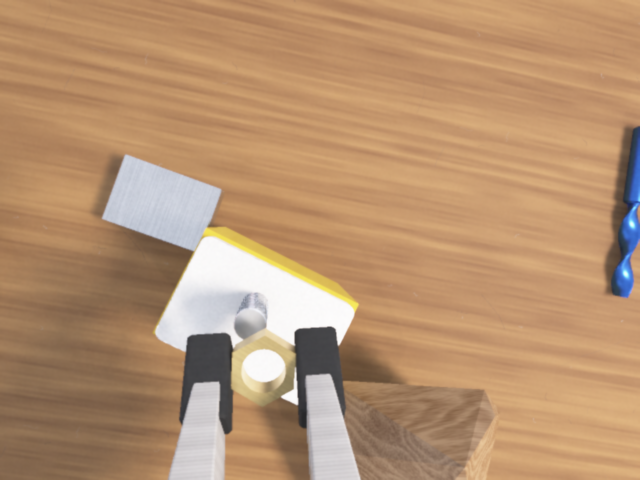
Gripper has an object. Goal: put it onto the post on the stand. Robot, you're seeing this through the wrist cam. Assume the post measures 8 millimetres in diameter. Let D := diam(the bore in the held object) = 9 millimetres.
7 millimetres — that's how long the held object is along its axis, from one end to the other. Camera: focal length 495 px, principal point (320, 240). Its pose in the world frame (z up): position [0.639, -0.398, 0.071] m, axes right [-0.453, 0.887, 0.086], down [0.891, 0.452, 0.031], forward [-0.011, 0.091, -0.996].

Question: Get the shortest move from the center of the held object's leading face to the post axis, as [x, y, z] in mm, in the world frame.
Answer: [-4.2, -6.0, 0.0]
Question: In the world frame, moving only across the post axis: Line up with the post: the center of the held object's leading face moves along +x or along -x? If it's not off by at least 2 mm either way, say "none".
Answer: -x
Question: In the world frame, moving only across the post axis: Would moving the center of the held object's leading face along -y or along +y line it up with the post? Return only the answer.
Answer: -y
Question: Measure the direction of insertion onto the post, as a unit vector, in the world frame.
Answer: [0.00, 0.00, -1.00]
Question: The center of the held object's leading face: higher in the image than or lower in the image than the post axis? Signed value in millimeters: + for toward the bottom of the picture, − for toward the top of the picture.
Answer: +6.5
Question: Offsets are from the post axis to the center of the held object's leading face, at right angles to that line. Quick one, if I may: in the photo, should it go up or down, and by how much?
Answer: Up, 6.5 mm
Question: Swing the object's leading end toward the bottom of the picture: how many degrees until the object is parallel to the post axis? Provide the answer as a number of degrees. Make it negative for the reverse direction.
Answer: +1
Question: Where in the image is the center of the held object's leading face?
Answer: (264, 361)
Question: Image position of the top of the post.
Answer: (250, 325)
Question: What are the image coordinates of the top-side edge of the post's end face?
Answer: (250, 308)
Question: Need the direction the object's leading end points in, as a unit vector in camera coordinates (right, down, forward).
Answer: [-0.09, -0.06, 0.99]
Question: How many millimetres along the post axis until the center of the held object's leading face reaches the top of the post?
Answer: Hard to tell when looking along the axis: about 0 to 12 mm. A side view would help.
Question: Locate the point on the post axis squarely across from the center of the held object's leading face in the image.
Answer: (248, 331)
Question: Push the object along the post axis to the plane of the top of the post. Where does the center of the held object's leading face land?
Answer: (265, 352)
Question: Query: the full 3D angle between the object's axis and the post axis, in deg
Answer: 1
